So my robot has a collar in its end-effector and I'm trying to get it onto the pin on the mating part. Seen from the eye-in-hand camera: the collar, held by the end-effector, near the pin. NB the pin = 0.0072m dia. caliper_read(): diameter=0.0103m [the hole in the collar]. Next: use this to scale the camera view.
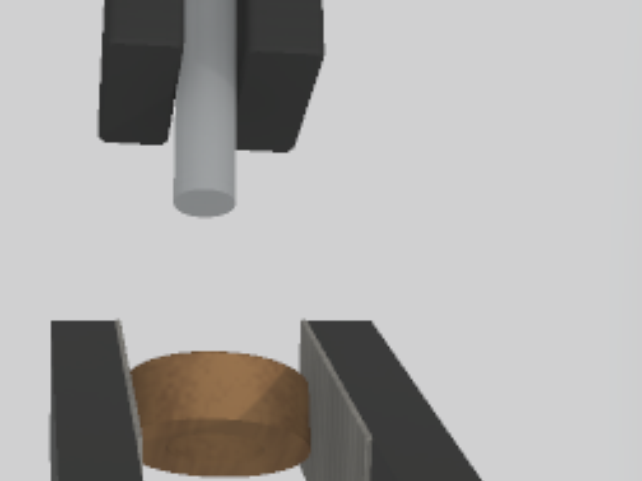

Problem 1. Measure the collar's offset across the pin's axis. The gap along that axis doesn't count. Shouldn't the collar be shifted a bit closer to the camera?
No
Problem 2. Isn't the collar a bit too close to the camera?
Yes
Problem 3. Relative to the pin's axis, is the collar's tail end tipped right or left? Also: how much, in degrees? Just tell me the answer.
0 deg
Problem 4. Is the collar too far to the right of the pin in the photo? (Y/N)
Y
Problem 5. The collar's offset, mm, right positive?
1.3 mm
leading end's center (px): (215, 384)
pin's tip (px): (204, 203)
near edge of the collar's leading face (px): (215, 350)
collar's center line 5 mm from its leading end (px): (214, 429)
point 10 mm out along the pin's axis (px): (203, 282)
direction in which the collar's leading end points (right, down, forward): [0.07, -0.87, 0.49]
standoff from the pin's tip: 22.8 mm
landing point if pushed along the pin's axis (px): (216, 195)
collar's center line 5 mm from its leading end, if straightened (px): (214, 429)
